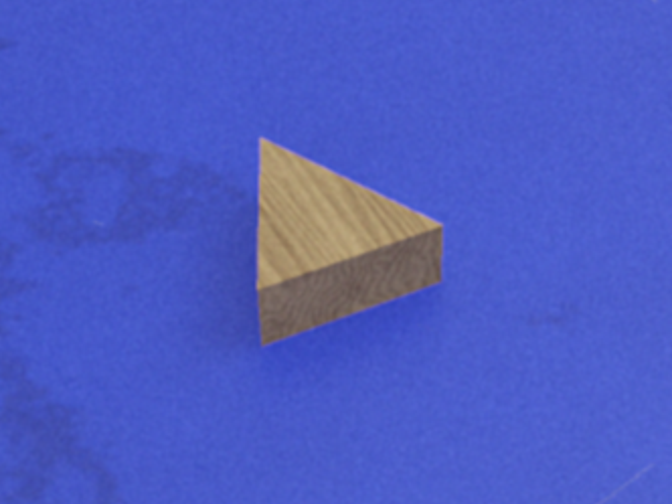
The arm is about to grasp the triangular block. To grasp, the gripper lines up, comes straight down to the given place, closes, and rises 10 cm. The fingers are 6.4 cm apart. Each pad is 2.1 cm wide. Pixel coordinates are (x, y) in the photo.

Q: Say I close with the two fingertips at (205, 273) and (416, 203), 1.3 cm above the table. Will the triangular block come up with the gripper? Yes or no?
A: Yes
